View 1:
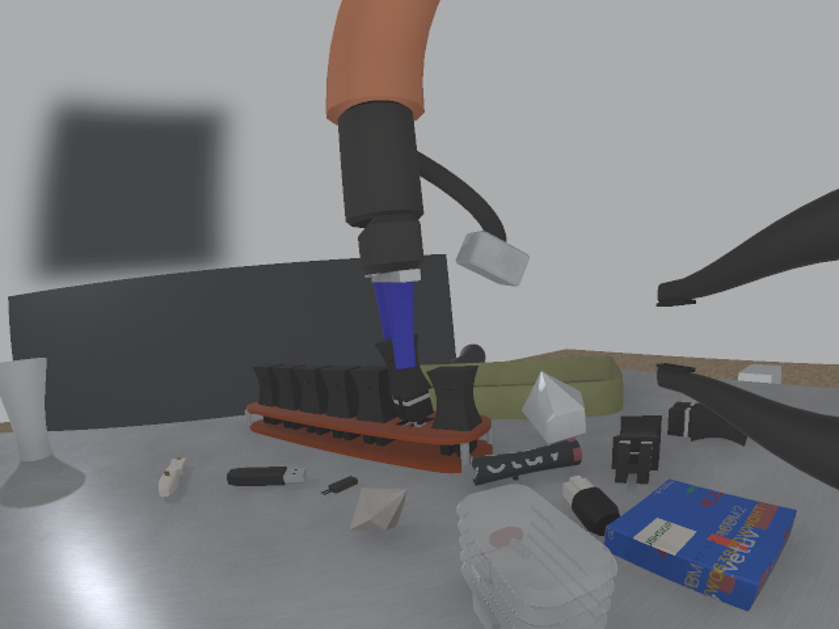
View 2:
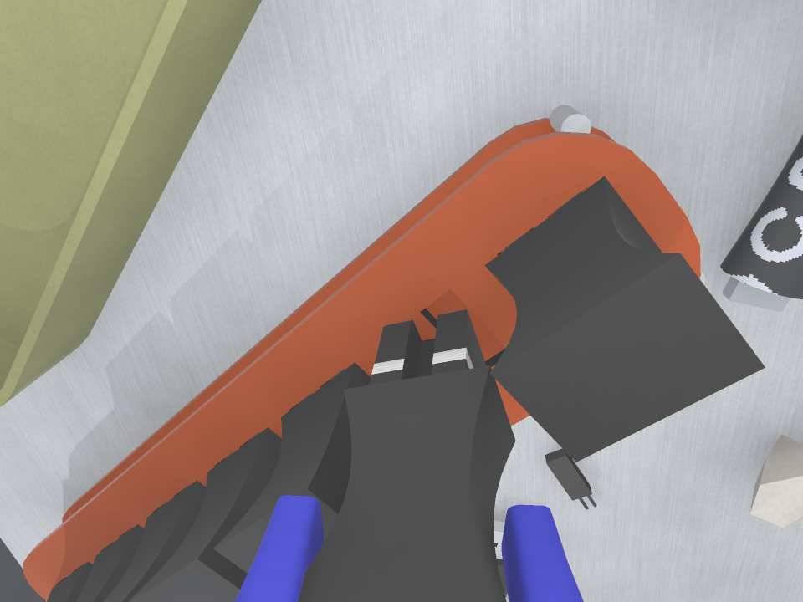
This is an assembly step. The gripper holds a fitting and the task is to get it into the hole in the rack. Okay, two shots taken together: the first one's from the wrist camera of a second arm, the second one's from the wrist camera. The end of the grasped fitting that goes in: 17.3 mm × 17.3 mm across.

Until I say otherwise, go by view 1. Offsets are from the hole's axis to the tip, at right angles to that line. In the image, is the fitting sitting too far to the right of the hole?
Yes
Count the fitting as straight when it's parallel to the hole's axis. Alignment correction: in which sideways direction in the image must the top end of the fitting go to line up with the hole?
Right
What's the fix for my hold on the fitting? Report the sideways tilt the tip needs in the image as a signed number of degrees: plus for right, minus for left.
-8.9°
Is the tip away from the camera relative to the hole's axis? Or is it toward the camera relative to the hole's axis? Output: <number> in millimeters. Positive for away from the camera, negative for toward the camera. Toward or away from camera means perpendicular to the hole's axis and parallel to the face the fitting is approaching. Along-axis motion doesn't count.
1.8
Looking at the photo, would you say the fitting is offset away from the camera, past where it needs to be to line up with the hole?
Yes
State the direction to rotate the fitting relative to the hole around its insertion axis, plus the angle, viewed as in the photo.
counterclockwise, 24.6°
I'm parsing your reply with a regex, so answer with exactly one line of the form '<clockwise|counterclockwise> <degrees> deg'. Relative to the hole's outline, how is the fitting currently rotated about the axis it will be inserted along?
clockwise 24.6 deg
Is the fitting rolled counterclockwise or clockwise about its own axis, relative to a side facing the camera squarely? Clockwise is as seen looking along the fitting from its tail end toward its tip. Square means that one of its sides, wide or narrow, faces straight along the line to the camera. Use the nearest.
counterclockwise
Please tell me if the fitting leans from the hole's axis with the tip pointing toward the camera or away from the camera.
away
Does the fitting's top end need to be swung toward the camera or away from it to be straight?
The top end needs to be swung away from the camera.
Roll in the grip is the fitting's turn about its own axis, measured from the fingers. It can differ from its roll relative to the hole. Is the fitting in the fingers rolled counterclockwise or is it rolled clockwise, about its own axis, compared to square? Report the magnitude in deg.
counterclockwise, 19.7°
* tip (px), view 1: [416, 416]
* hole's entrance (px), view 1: [415, 421]
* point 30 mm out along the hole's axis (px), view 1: [410, 377]
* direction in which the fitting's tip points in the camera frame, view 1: [0.25, 0.97, 0.06]
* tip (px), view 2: [437, 347]
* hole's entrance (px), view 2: [445, 347]
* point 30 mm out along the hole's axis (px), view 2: [435, 449]
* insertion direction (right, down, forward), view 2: [0.13, -0.46, 0.88]
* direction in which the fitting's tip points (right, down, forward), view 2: [0.13, -0.59, 0.80]
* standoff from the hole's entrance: 2.9 mm
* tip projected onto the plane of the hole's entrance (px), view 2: [438, 340]
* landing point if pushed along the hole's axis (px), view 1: [417, 420]
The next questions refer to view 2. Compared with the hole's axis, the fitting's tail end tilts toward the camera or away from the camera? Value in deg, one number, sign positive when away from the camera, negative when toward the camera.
9.1
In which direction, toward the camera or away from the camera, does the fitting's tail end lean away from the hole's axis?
away
